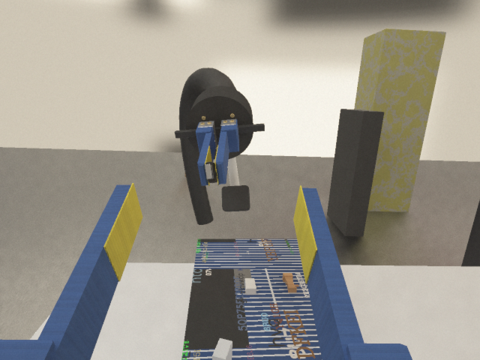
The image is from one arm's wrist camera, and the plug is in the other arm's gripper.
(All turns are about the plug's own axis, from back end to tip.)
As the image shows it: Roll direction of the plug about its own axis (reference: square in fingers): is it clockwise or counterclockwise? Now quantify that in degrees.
5° counterclockwise

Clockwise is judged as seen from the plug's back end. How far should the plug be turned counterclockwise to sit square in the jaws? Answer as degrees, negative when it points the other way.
5

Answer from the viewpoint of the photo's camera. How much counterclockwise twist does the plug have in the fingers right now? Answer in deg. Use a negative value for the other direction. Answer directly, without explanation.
5
